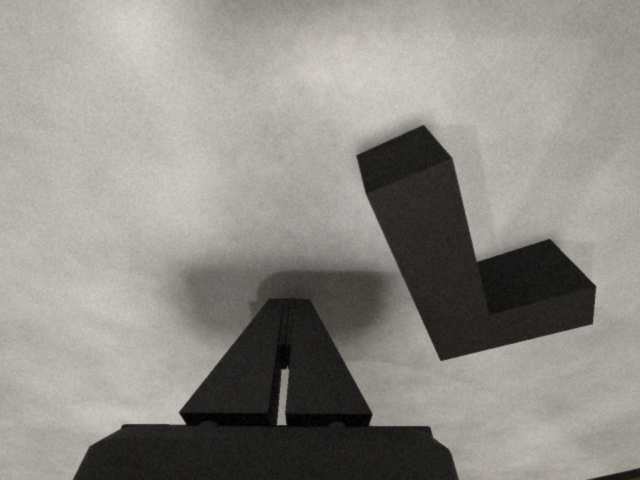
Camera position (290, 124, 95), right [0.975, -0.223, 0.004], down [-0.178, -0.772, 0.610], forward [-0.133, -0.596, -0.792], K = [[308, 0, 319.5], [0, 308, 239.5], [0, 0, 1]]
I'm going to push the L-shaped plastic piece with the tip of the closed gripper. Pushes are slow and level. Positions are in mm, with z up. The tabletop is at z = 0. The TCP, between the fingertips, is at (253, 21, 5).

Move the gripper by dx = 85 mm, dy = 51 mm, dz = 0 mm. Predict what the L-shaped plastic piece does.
It slides, and turns clockwise by about 50° (seen from above).

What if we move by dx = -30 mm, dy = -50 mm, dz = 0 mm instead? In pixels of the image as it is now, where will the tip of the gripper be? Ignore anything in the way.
(264, 376)

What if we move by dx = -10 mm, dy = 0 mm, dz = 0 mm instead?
(268, 313)

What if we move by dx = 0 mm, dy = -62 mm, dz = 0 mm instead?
(321, 379)

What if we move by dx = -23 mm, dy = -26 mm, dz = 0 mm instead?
(261, 349)

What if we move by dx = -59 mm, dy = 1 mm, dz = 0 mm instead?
(168, 327)

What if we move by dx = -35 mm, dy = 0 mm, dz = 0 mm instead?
(217, 321)
